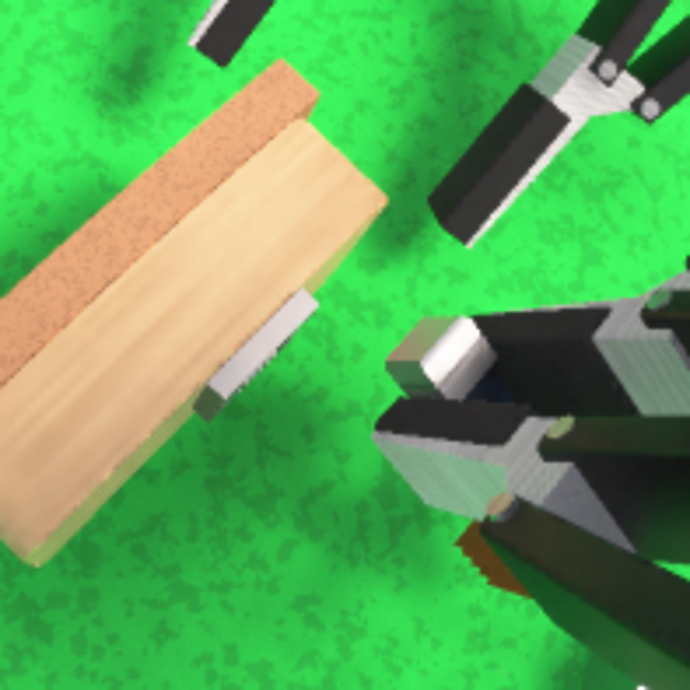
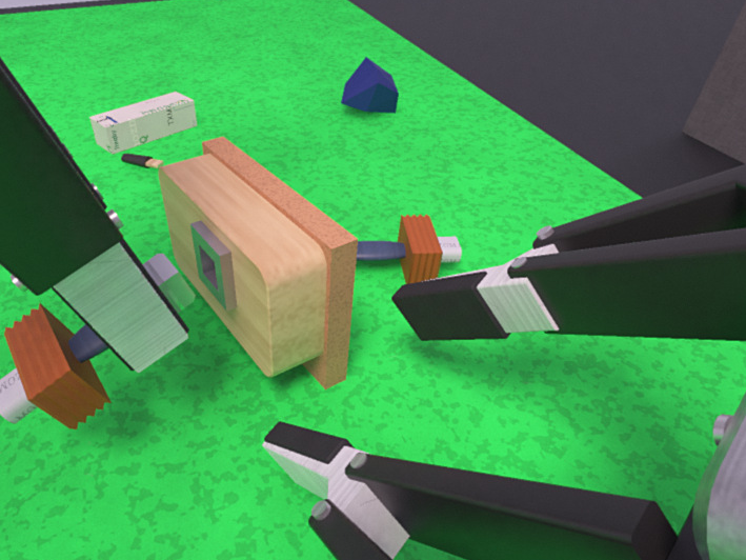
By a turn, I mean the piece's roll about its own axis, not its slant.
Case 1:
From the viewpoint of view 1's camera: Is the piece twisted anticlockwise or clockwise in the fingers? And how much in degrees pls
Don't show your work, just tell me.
0°
